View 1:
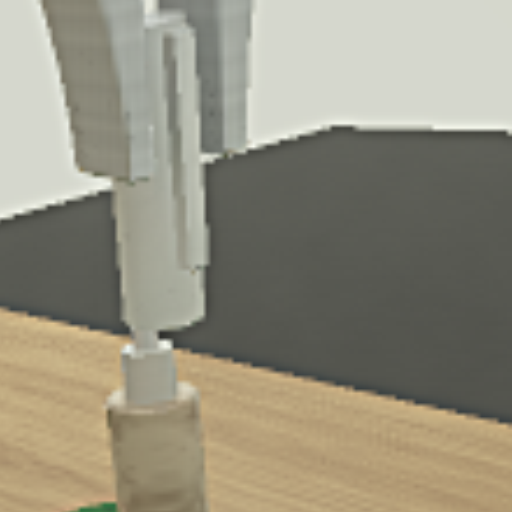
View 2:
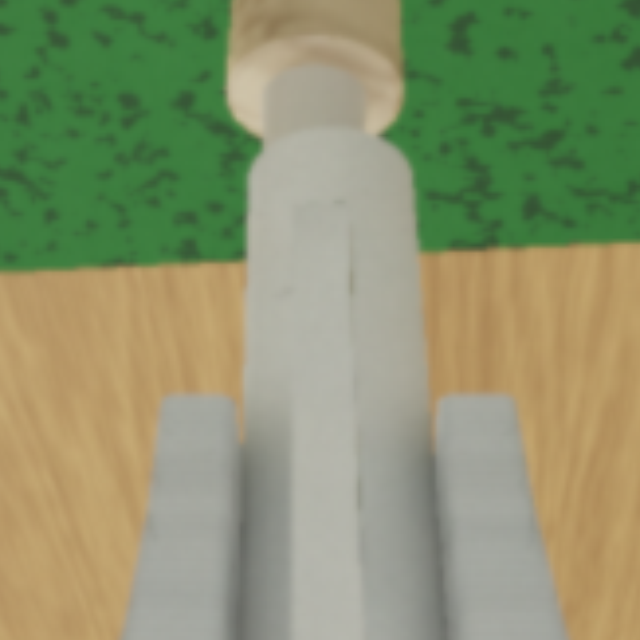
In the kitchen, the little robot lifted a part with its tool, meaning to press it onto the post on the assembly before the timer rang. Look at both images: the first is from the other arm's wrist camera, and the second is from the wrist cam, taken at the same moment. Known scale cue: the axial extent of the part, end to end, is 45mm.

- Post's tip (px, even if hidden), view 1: [143, 314]
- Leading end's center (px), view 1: [164, 317]
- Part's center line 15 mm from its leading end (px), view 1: [157, 224]
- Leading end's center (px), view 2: [330, 179]
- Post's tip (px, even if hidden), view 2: [312, 228]
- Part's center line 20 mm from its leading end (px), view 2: [336, 404]
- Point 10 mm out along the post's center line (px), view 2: [310, 334]
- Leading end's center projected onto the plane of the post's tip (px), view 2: [330, 169]
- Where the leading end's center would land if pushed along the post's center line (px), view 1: [165, 324]

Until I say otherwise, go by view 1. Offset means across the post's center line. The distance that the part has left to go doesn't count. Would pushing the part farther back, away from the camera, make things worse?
No

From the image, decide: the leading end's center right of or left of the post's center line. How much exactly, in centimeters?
0.33 cm right

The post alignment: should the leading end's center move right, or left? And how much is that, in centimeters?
0.33 cm left

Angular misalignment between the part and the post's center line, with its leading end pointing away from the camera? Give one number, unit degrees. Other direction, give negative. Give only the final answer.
4

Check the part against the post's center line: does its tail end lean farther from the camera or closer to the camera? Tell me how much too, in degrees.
4° closer

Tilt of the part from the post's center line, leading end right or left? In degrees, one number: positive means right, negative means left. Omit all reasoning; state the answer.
-1

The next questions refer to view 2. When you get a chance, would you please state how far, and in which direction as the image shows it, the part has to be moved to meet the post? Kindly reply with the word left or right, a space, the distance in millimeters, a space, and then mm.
left 1.4 mm

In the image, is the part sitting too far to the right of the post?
Yes

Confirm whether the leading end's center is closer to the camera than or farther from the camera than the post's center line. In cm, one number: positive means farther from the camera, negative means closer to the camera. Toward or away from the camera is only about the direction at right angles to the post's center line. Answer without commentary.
-0.79

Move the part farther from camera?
Yes
